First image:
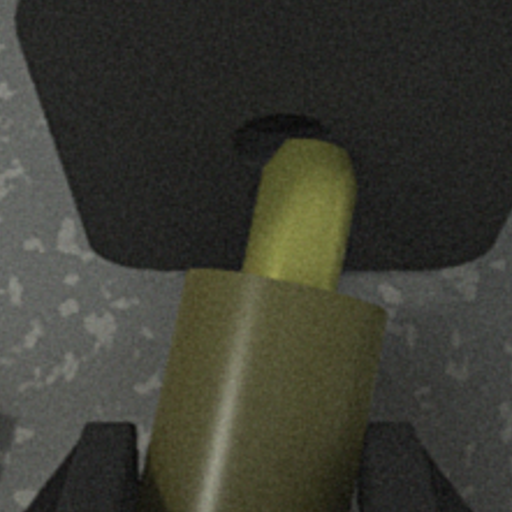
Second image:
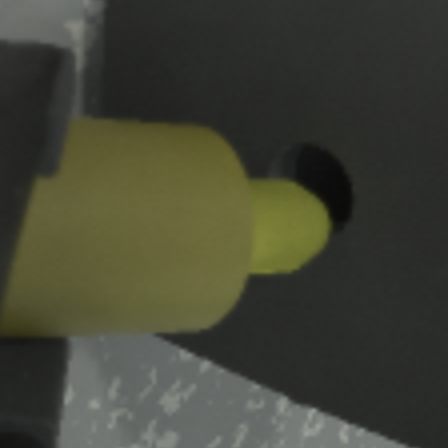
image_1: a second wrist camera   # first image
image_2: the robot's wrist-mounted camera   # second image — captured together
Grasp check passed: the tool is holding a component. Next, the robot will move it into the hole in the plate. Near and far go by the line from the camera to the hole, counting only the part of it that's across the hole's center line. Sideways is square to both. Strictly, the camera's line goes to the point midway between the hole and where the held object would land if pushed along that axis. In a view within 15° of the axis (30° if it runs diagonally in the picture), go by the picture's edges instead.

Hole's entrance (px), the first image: (282, 143)
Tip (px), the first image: (316, 149)
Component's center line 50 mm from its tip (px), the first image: (250, 469)
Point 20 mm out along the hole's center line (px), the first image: (284, 258)
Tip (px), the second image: (308, 225)
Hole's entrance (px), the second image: (310, 191)
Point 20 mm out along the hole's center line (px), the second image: (231, 229)
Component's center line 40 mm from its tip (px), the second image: (85, 226)
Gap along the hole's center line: 0.0019 m
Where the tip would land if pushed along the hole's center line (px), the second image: (315, 221)
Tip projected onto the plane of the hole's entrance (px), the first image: (316, 138)

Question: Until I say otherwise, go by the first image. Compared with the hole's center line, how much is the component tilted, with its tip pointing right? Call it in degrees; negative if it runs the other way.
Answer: 13

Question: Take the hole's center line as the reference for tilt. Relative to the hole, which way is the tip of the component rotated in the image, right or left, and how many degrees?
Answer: Right, 13 degrees

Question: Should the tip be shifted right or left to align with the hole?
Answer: Left

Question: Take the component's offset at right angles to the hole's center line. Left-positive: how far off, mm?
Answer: -5.3 mm

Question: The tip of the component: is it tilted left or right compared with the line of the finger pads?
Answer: Right

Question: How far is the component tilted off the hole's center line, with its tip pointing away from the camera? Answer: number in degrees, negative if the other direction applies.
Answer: -17

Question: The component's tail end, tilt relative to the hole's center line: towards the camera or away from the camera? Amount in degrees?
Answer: Away, 17 degrees

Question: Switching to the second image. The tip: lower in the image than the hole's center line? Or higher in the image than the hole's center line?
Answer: Lower

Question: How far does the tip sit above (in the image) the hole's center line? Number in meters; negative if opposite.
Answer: -0.0049
